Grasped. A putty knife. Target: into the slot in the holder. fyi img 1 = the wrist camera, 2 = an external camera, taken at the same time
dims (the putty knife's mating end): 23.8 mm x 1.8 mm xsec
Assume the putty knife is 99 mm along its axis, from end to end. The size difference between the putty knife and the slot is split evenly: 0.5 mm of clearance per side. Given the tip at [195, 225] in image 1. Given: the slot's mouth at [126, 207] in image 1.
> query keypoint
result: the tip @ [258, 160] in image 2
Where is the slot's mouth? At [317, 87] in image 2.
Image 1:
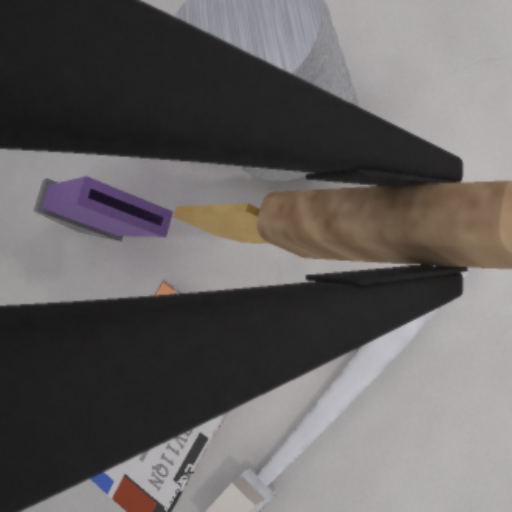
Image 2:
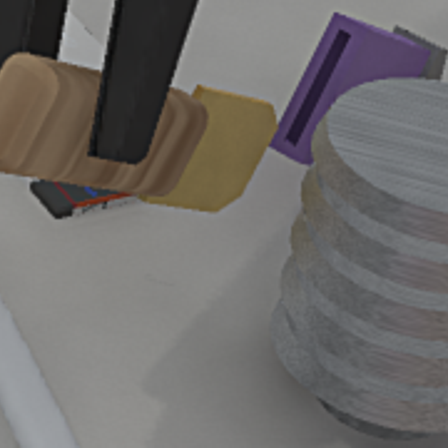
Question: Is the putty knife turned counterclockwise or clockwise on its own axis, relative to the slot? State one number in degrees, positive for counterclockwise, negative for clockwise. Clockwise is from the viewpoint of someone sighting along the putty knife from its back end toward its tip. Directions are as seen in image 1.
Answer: -2

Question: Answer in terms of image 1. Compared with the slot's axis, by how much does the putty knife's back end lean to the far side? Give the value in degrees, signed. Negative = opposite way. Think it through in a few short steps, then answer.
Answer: Tip at [195, 225]
50 mm back along its center line: [320, 226]
If it were straight, that would be at [318, 224]
The difference has a component of 2.3 px to the far side
At about 3.29 px/mm, that's 2.3 / 3.29 = 0.7 mm
Its back end leans asin(0.7 / 50) = 1° that way, so its tip points to the near side
=> 1

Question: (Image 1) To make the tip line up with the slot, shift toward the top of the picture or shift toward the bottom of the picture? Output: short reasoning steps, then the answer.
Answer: Tip at [195, 225], slot at [126, 207]
Gap along the axis ≈ 11.1 mm
Pushed straight in, it lands at [175, 225]
Its miss has a component of 19.3 px toward the bottom of the picture
Scale that way ≈ 3.5 px/mm
Offset = 19.3 / 3.5 = 5.5 mm
=> up

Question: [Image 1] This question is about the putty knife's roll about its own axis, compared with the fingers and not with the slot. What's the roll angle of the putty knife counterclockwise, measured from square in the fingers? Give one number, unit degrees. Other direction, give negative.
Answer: -20

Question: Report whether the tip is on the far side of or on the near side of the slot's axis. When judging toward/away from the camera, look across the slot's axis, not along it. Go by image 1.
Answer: far side

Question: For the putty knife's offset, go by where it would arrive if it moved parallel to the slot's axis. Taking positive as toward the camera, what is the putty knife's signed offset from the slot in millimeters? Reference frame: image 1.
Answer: -16.3 mm

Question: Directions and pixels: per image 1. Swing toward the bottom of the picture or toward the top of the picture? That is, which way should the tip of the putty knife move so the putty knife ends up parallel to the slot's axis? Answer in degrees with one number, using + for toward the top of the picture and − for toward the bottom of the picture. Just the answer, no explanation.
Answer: 0

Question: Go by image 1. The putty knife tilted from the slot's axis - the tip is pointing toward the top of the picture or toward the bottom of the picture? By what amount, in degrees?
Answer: 0 degrees
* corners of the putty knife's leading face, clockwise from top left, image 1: [174, 214], [216, 232], [215, 235], [173, 217]
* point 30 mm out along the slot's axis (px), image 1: [178, 204]
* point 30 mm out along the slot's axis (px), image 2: [256, 69]
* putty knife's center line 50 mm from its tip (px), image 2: [142, 138]
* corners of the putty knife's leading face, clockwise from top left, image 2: [274, 124], [278, 127], [241, 196], [237, 193]
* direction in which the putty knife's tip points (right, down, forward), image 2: [0.57, 0.18, 0.80]
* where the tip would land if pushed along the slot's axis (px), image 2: [280, 165]

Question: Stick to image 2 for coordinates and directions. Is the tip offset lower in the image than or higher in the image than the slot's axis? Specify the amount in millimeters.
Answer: lower, 16.8 mm

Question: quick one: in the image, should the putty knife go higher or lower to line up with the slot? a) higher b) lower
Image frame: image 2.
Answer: a
